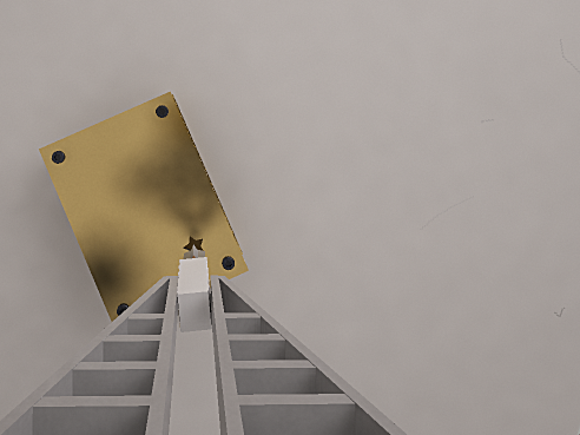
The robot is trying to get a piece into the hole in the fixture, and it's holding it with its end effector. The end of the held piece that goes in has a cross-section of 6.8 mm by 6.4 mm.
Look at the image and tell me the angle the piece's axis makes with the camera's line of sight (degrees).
20 deg
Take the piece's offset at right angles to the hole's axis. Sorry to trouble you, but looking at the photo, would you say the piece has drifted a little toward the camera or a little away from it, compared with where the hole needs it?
toward
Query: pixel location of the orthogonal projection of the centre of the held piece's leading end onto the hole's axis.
[194, 257]
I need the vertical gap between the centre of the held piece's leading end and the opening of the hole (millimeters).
11.5 mm
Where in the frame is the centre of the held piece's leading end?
[194, 253]
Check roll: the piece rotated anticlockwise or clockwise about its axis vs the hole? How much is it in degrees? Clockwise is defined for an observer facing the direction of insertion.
Clockwise, 18 deg
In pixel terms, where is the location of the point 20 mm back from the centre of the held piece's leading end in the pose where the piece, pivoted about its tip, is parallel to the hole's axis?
[194, 276]
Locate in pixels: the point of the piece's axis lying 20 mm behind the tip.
[194, 279]
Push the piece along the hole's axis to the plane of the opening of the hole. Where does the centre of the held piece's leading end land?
[194, 242]
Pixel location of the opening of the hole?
[194, 246]
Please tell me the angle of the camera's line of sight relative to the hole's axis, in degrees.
17 deg
